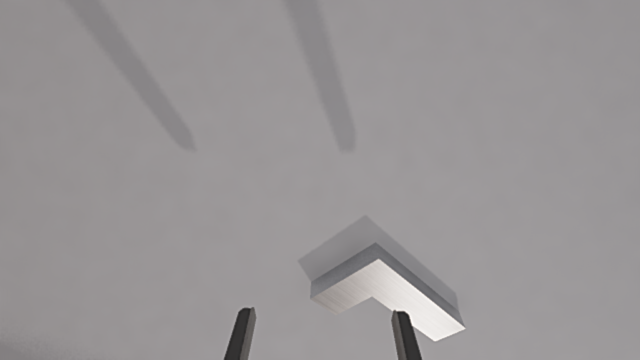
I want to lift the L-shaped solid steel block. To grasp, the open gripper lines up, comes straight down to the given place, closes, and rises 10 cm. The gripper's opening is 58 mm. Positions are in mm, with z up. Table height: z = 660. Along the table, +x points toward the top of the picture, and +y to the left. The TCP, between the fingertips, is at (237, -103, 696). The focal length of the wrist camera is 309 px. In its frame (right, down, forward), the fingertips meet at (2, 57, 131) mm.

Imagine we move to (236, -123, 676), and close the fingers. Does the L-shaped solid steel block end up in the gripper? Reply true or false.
false

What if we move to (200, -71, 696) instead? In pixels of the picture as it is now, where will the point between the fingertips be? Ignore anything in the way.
(258, 355)

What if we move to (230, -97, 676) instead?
(311, 282)

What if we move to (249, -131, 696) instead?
(393, 296)
